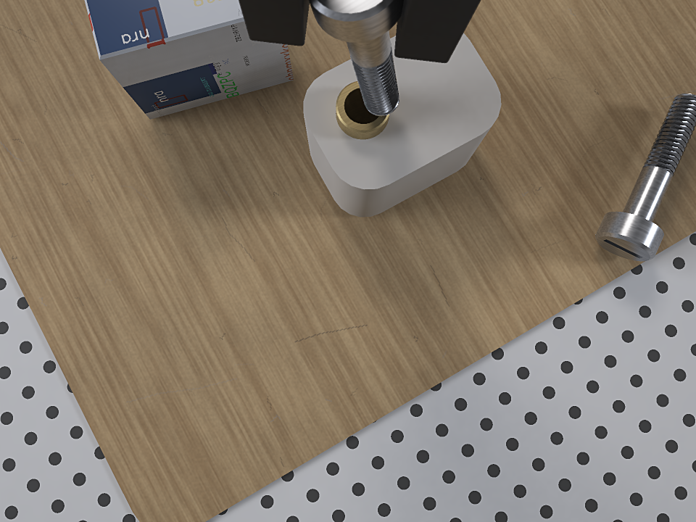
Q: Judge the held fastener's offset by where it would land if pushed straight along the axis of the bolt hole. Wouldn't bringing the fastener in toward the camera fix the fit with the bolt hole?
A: Yes
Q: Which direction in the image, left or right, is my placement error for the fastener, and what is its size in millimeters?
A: Right, 3.9 mm
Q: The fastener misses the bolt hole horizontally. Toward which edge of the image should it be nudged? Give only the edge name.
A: left
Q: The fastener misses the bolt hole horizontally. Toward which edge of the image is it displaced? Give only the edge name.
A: right
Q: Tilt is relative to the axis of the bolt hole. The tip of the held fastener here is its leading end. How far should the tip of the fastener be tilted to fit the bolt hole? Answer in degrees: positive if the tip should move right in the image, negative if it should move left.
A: -9°
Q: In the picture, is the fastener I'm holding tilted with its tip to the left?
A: No
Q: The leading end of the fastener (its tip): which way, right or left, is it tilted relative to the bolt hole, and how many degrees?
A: Right, 9°
